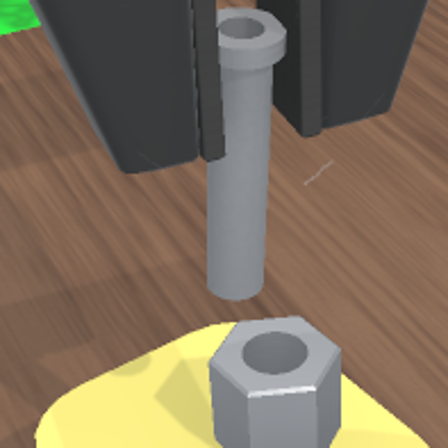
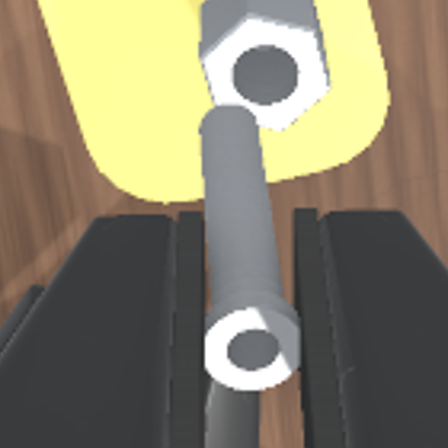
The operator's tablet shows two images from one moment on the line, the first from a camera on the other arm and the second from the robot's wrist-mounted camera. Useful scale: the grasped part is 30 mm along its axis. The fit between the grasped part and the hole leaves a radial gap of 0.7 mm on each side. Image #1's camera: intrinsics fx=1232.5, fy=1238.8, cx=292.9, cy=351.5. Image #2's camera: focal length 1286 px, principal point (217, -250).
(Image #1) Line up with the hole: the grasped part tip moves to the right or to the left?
right
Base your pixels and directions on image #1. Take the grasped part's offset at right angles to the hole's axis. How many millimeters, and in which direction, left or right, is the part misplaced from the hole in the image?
4.1 mm, left
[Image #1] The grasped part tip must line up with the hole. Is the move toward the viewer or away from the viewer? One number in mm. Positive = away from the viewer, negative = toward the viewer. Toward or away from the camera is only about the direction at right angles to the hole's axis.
1.1
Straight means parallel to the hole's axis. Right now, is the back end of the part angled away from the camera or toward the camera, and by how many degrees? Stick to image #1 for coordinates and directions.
Toward the camera, 1.6 degrees
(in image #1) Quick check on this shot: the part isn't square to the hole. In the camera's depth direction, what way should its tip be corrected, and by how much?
Toward the camera, 1.6°
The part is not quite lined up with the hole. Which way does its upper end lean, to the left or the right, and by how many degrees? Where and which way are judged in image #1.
To the right, 4.1°
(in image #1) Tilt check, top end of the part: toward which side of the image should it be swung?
Left
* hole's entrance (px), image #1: (274, 352)
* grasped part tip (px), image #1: (234, 282)
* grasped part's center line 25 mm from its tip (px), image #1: (240, 73)
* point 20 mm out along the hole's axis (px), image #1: (269, 204)
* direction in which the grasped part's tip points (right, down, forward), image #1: [-0.05, 0.75, 0.66]
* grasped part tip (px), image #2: (228, 128)
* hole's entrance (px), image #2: (265, 75)
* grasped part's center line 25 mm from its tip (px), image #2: (248, 308)
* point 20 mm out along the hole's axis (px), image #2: (273, 184)
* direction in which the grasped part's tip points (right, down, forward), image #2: [-0.06, -0.33, 0.94]
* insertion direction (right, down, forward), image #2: [0.00, -0.28, 0.96]
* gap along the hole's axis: 11.0 mm
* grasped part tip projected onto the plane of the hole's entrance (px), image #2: (227, 72)
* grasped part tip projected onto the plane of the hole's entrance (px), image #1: (239, 360)
